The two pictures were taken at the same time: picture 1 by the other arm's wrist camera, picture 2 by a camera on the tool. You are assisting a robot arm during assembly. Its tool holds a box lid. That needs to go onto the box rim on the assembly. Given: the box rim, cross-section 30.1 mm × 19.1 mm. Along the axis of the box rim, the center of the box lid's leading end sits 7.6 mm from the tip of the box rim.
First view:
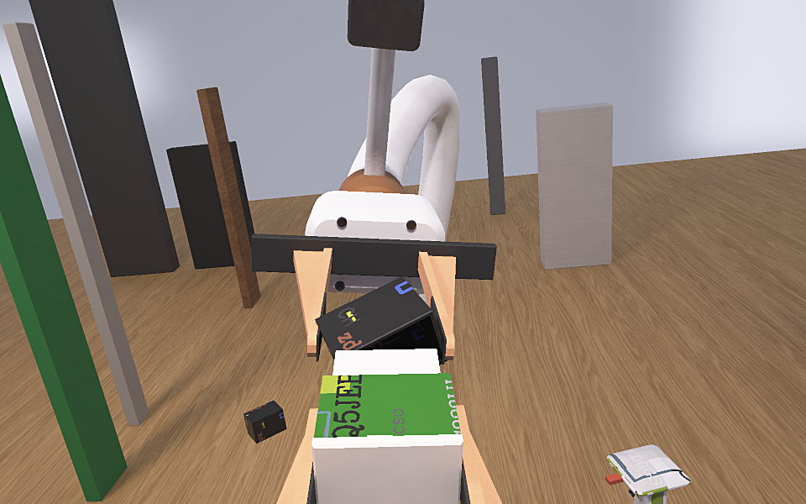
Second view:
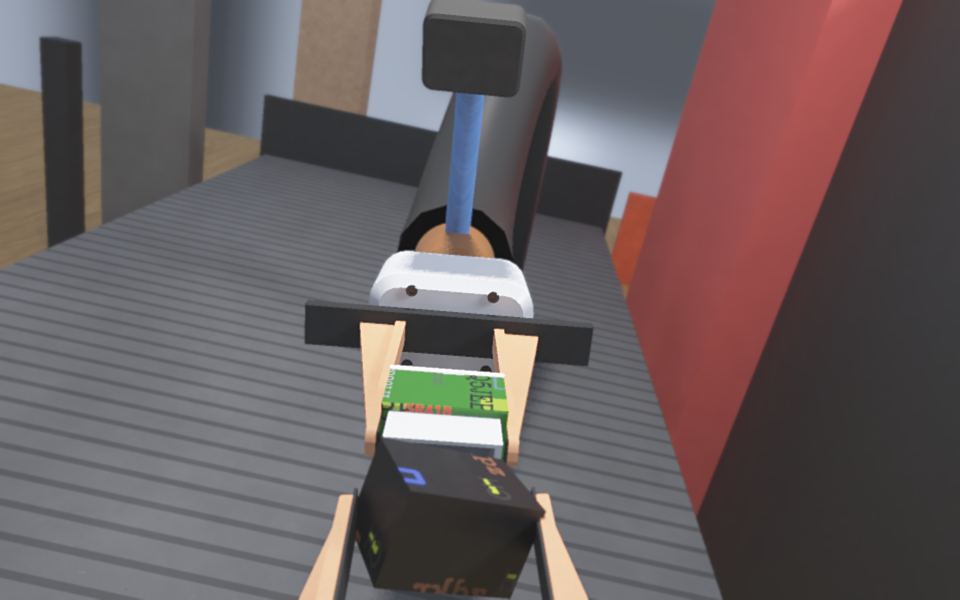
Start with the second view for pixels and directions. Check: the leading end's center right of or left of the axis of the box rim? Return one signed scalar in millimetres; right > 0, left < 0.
-3

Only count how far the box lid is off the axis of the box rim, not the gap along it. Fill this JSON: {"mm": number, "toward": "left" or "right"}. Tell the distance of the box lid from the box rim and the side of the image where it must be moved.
{"mm": 3, "toward": "right"}

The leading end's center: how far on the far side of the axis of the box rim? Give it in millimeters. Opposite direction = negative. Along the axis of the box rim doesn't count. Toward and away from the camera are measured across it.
0

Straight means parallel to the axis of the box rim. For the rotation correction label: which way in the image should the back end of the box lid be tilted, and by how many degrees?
Left, 21°

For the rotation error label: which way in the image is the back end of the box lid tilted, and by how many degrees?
Right, 21°

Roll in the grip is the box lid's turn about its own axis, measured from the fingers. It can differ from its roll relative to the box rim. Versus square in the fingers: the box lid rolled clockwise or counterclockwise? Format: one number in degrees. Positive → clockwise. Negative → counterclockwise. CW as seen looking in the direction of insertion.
+21

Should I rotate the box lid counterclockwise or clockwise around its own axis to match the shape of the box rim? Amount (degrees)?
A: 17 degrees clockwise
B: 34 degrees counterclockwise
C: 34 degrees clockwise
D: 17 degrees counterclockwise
D

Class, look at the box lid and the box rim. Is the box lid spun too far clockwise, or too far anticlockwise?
clockwise
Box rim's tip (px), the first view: (386, 375)
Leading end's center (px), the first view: (395, 360)
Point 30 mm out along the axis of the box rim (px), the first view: (385, 323)
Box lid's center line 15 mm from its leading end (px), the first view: (378, 335)
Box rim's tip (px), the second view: (440, 474)
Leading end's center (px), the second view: (427, 489)
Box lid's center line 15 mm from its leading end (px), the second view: (448, 523)
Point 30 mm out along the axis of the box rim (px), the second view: (435, 548)
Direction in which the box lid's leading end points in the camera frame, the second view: [-0.38, -0.27, 0.88]
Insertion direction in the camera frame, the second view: [-0.02, -0.28, 0.96]
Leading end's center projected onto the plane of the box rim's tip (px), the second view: (429, 472)
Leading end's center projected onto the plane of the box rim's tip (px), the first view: (395, 375)

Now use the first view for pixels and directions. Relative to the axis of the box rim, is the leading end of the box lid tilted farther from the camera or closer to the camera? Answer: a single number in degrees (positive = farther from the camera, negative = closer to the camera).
+2

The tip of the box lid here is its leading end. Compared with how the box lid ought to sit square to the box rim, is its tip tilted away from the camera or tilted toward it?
Away from the camera

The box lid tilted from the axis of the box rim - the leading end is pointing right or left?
Right

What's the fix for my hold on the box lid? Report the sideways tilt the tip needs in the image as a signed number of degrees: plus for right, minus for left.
-21°
